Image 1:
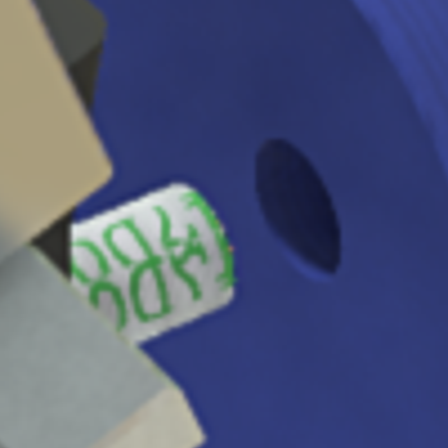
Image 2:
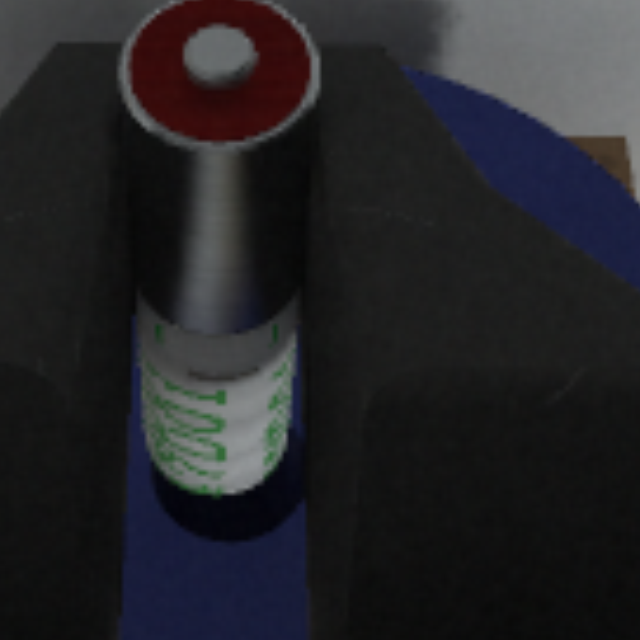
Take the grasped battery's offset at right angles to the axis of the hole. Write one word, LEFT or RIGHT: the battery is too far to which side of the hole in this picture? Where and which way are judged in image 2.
LEFT

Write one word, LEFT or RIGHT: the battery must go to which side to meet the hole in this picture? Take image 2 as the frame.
RIGHT

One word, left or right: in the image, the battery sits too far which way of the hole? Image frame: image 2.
left

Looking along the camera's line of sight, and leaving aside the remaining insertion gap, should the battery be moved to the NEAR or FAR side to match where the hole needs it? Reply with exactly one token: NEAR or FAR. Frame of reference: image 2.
FAR
